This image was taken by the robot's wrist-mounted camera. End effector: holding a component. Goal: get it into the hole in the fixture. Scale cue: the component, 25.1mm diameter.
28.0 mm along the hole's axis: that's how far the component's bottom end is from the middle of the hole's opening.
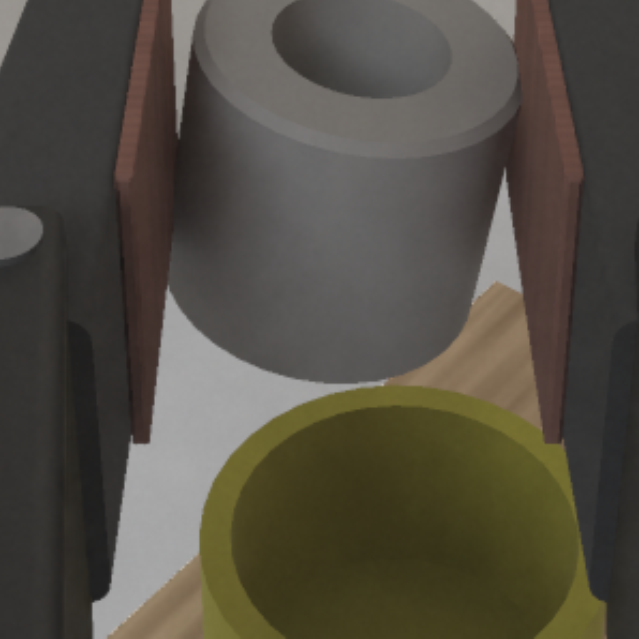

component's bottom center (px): [318, 267]
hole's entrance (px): [404, 530]
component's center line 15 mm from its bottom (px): [347, 119]
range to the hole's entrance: 16.8 cm
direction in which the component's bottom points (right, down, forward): [-0.15, 0.86, 0.48]
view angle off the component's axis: 48.8 degrees
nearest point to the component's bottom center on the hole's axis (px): [411, 277]
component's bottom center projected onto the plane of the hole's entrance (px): [318, 520]
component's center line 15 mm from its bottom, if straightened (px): [318, 113]
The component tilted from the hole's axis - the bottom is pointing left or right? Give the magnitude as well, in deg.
8.4 degrees left
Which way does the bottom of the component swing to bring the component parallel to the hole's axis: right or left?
right
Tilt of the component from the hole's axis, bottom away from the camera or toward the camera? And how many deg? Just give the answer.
1.8 degrees away
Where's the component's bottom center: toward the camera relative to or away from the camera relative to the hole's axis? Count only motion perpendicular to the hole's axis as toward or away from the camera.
away
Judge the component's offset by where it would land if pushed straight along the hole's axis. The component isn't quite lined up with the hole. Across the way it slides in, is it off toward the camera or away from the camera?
away
